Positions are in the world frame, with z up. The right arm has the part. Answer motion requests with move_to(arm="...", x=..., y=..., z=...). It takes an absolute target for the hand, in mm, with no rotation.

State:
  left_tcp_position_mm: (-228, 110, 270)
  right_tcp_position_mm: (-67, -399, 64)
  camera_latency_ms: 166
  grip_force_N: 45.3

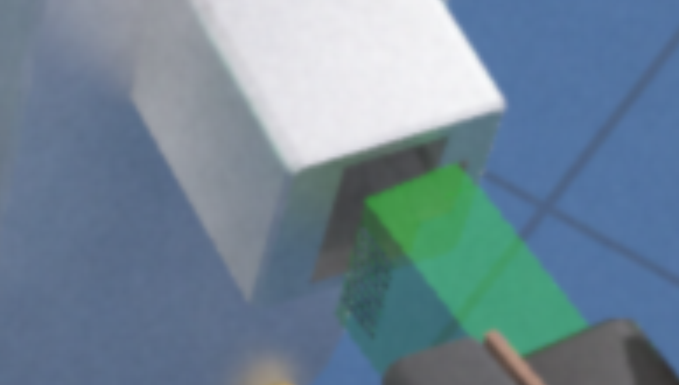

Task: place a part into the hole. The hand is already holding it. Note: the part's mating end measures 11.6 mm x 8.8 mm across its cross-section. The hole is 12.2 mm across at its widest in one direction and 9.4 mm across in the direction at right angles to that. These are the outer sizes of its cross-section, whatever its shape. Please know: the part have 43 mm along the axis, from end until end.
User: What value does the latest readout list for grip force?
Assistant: 45.3 N

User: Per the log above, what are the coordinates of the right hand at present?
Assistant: (-67, -399, 64)
